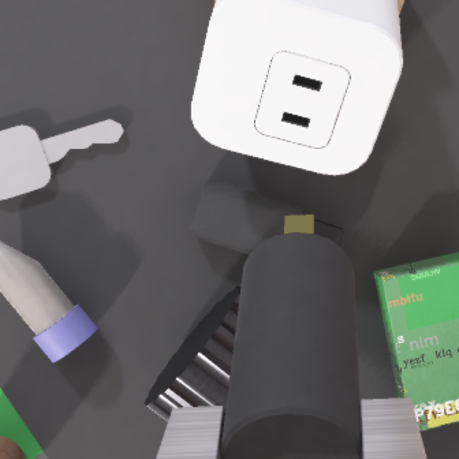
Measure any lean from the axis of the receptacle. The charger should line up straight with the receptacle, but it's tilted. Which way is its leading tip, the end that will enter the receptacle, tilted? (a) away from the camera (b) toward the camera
a
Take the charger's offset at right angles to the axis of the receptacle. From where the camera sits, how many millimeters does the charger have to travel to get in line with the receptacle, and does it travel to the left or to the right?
3.5 mm, to the left
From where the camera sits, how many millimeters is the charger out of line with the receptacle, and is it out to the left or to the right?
3.5 mm, to the right
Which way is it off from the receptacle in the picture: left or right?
Right
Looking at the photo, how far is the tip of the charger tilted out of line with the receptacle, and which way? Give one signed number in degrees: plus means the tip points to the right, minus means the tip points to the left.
-2°
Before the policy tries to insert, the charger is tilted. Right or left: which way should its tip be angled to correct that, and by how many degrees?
Right, 2 degrees
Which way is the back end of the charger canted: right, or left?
It's canted right.
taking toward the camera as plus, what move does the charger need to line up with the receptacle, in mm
-2.4 mm
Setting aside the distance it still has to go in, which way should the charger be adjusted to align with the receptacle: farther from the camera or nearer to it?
Farther
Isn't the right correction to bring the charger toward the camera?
No
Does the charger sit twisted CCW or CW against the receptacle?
It sits twisted 18° CCW.
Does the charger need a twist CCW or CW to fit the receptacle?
It needs an 18° twist CW.
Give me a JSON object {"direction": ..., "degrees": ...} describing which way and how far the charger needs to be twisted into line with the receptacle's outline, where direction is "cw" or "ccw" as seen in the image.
{"direction": "cw", "degrees": 18}
